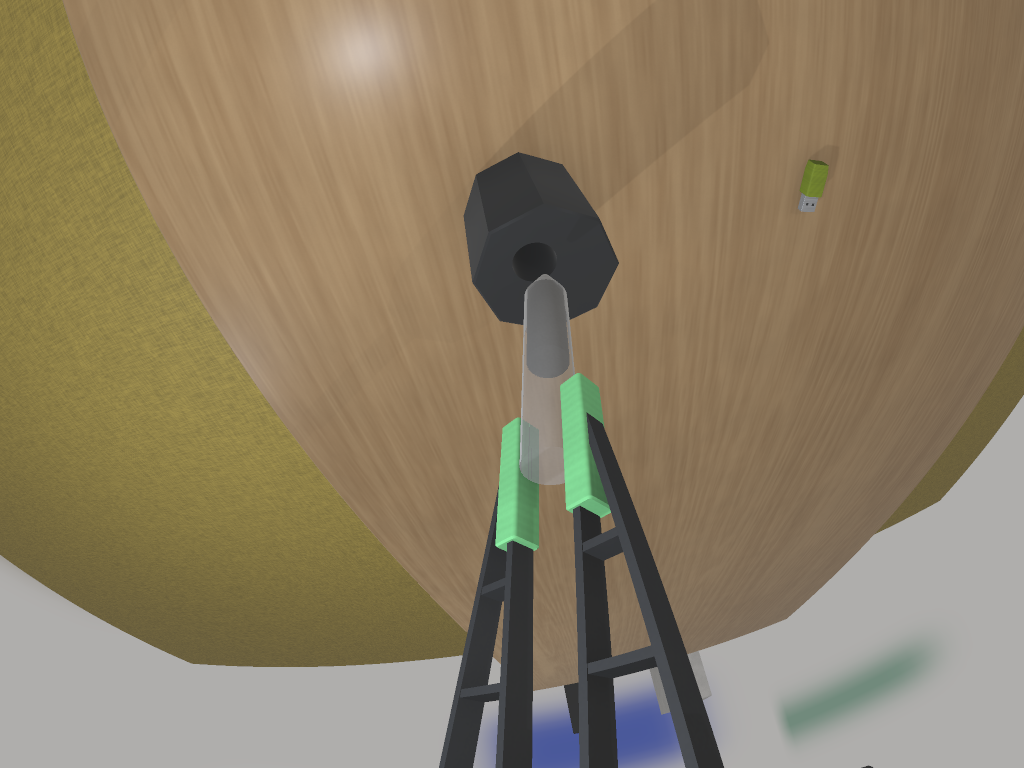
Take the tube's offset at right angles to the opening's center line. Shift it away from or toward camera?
Toward
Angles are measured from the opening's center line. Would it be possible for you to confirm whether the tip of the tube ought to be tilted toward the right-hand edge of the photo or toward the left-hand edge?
It ought to be tilted toward the left-hand edge.
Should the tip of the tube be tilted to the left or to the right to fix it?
The tip should be tilted to the left.
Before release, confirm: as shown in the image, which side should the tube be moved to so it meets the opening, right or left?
Left
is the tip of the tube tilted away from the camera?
yes
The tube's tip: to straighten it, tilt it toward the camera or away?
Toward, by 6°.
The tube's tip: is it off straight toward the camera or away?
Away, by 6°.
